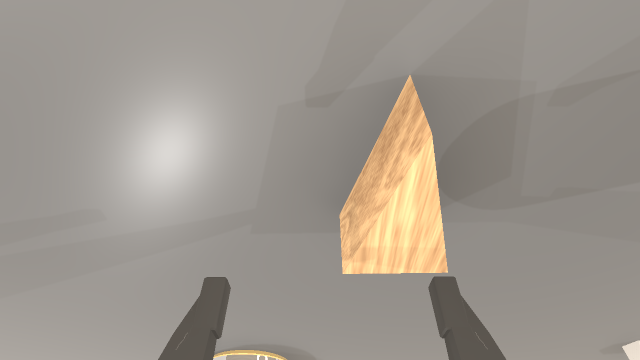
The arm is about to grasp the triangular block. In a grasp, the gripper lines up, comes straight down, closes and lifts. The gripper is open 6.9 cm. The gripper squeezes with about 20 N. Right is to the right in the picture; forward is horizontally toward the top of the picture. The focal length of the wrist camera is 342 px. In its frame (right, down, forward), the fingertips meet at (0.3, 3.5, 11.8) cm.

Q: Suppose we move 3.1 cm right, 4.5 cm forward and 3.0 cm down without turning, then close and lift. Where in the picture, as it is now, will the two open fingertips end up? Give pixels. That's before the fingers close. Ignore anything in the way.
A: (319, 124) and (540, 123)

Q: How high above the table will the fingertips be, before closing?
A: 1.8 cm

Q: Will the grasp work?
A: Yes
